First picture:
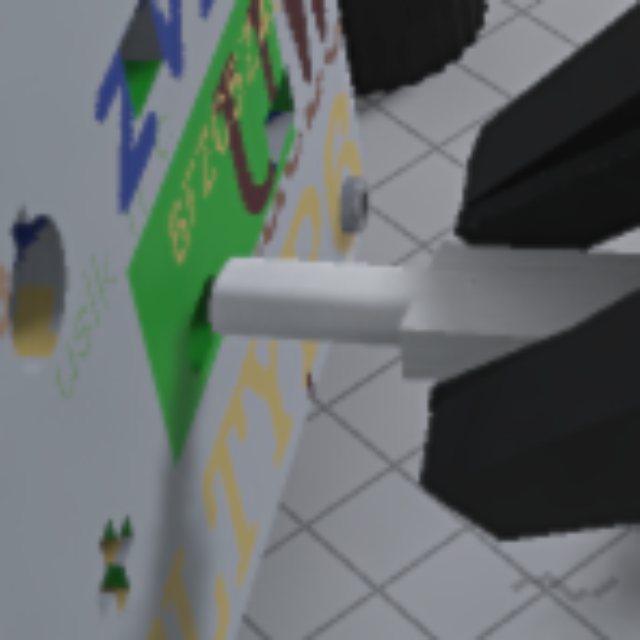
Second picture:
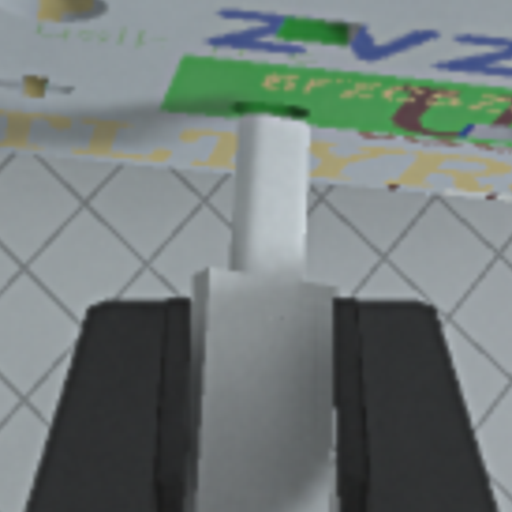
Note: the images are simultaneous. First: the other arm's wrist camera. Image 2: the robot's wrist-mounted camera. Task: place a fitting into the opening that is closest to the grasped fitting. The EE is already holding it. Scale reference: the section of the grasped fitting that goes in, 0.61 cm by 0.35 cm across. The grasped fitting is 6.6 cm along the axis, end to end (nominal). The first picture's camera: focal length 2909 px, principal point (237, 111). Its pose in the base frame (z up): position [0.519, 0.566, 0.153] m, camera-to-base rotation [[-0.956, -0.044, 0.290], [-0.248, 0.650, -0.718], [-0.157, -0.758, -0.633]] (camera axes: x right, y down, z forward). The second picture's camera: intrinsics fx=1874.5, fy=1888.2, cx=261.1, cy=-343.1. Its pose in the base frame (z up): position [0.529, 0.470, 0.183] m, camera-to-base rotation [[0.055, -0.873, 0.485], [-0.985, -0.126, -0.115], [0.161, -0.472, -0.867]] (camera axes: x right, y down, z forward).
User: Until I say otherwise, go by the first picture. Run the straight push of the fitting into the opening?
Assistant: Not yet. Roll the fitting 16° counterclockwise, as seen from its tail end. Shift the fitting 1.9 mm down in the image and 1.8 mm away from the camera. Then slide it straight in.
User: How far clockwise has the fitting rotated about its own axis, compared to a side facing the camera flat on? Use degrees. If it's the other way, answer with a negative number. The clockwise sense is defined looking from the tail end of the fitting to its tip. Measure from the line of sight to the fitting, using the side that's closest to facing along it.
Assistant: -30
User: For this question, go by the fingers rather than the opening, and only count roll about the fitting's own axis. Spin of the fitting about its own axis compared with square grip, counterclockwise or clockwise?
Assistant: clockwise
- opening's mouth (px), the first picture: (204, 324)
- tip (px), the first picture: (224, 295)
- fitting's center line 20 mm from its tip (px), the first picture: (548, 316)
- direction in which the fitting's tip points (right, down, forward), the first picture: [-0.96, -0.04, 0.29]
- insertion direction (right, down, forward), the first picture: [-0.96, -0.04, 0.29]
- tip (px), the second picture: (274, 122)
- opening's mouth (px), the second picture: (269, 110)
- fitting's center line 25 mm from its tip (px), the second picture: (257, 454)
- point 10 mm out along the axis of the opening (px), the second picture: (262, 233)
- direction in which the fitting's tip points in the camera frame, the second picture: [0.06, -0.87, 0.49]
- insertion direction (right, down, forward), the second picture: [0.06, -0.87, 0.49]
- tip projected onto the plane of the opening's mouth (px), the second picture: (275, 102)
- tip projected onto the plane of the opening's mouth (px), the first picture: (197, 293)
